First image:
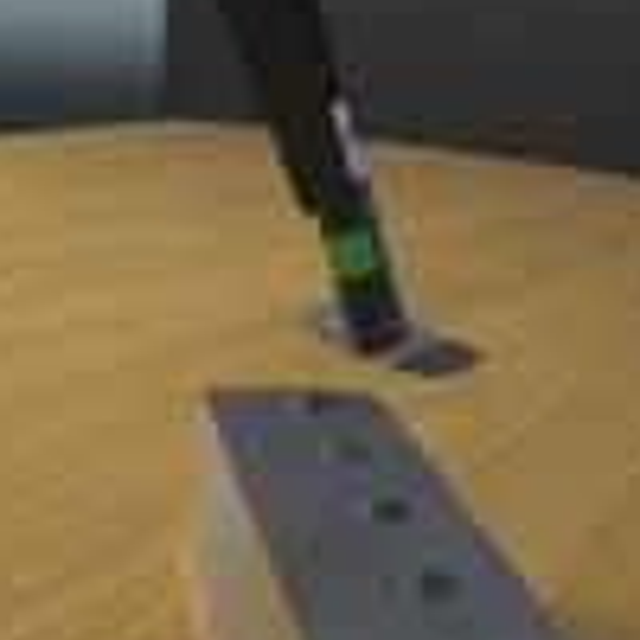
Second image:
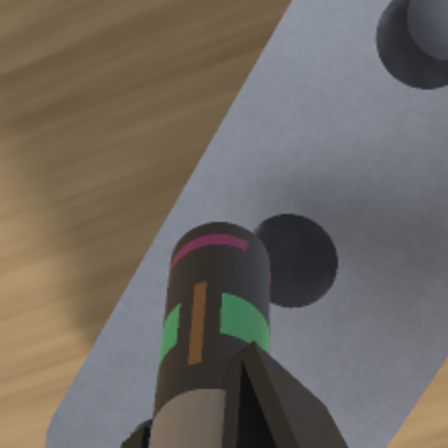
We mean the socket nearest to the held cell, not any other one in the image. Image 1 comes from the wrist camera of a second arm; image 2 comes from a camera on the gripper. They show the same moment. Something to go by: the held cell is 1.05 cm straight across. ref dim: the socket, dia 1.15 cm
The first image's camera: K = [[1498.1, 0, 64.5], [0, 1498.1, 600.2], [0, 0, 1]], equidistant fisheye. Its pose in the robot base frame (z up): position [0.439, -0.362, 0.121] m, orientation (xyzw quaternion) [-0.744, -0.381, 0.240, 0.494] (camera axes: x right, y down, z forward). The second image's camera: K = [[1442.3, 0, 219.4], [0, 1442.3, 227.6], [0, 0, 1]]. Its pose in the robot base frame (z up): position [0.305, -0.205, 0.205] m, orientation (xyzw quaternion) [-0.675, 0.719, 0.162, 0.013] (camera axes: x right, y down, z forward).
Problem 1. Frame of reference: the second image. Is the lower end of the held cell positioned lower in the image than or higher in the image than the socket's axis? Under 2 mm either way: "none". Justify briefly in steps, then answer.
Tip at (220, 263), socket at (289, 261)
Gap along the axis ≈ 19.3 mm
Pushed straight in, it lands at (258, 224)
Its miss has a component of 35.0 px toward the top of the picture
Scale that way ≈ 8.2 px/mm
Offset = 35.0 / 8.2 = 4.3 mm
Final answer: higher
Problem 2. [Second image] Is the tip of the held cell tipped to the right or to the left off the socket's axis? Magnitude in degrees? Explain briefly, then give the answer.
Tip at (220, 263)
30 mm back along its center line: (210, 435)
If it were straight, that would be at (137, 346)
The difference has a component of 67.4 px to the right
At about 11.13 px/mm, that's 67.4 / 11.13 = 6.1 mm
Its rear end leans asin(6.1 / 30) = 12° that way, so its tip points to the left
Final answer: 12° left
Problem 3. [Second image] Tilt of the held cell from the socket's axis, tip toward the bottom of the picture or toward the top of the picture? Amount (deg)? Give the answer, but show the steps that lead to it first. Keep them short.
Tip at (220, 263)
30 mm back along its center line: (210, 435)
If it were straight, that would be at (137, 346)
The difference has a component of 89.4 px toward the bottom of the picture
At about 10.93 px/mm, that's 89.4 / 10.93 = 8.2 mm
Its rear end leans asin(8.2 / 30) = 16° that way, so its tip points toward the top of the picture
Final answer: 16° up
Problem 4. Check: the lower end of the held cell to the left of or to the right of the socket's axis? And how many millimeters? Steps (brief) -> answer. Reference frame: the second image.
Tip at (220, 263), socket at (289, 261)
Gap along the axis ≈ 19.3 mm
Pushed straight in, it lands at (258, 224)
Its miss has a component of 31.4 px to the left
Scale that way ≈ 8.28 px/mm
Offset = 31.4 / 8.28 = 3.8 mm
Final answer: 3.8 mm left
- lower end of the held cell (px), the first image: (383, 350)
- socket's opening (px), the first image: (342, 451)
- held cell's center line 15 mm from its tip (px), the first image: (360, 268)
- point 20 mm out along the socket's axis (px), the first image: (351, 343)
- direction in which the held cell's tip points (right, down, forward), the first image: [0.30, 0.92, 0.26]
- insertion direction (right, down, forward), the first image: [-0.02, 0.92, 0.40]
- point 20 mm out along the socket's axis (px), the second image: (253, 306)
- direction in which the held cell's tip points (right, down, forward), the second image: [0.03, -0.48, 0.88]
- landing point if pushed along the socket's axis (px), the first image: (374, 454)
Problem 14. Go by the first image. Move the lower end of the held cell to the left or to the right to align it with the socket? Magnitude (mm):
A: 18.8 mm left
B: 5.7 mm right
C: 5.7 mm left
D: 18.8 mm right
C
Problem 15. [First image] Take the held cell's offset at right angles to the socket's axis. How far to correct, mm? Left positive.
5.7 mm
